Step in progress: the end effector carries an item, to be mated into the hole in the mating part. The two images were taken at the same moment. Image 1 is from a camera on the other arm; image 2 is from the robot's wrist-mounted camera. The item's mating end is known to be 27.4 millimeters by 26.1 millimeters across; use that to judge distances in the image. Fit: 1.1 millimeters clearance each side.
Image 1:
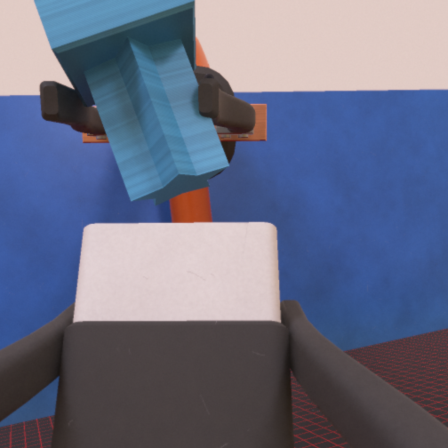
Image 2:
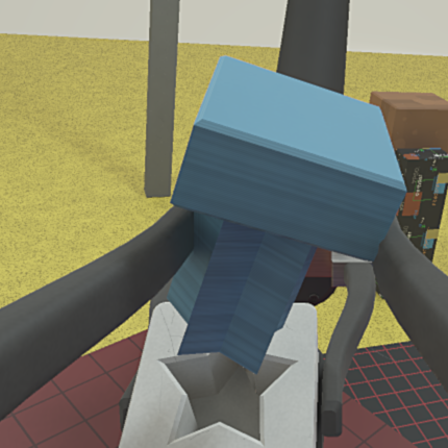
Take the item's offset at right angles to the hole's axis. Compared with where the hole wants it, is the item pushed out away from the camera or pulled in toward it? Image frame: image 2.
Pushed out
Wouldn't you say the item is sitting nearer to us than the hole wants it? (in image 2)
No
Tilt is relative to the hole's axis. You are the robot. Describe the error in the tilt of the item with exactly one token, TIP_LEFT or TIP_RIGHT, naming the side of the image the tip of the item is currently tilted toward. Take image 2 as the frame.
TIP_LEFT
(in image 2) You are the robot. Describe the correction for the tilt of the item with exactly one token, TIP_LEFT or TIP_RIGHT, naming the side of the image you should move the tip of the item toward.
TIP_RIGHT
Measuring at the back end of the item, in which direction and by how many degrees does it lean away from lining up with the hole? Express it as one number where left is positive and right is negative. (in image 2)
-25°
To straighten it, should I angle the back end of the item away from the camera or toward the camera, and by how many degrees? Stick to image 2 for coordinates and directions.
Toward the camera, 11 degrees
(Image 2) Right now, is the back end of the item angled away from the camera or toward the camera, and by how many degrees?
Away from the camera, 11 degrees
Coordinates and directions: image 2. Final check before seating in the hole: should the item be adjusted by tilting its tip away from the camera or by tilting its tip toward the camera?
It should be adjusted by tilting its tip 11° away from the camera.
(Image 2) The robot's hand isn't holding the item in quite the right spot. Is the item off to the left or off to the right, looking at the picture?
It's off to the right.
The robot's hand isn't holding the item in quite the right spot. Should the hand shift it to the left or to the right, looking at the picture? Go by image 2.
It should shift it to the left.
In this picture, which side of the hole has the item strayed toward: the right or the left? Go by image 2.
It has strayed toward the right.
